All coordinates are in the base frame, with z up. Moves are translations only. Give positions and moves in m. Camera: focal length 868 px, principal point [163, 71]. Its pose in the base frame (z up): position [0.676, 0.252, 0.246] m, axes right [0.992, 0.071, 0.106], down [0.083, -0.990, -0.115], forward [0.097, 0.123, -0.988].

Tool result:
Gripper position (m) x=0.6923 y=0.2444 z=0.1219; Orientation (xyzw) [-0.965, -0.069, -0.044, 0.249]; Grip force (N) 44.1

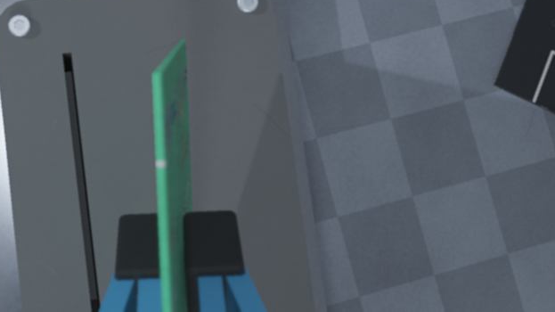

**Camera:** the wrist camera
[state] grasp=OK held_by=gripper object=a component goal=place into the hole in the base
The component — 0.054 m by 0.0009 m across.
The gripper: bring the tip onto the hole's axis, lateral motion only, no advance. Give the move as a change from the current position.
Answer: x=-0.0208 y=-0.0037 z=0.0000

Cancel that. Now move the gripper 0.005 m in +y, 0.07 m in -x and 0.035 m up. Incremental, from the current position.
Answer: x=-0.0700 y=0.0050 z=0.0350
